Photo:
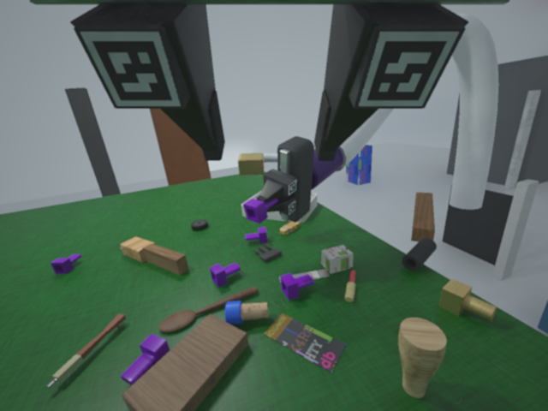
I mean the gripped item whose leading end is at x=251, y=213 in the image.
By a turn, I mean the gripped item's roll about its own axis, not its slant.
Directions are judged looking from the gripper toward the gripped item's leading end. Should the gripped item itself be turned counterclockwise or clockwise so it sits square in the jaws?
counterclockwise
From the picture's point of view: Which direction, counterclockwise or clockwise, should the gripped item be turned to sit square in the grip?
clockwise
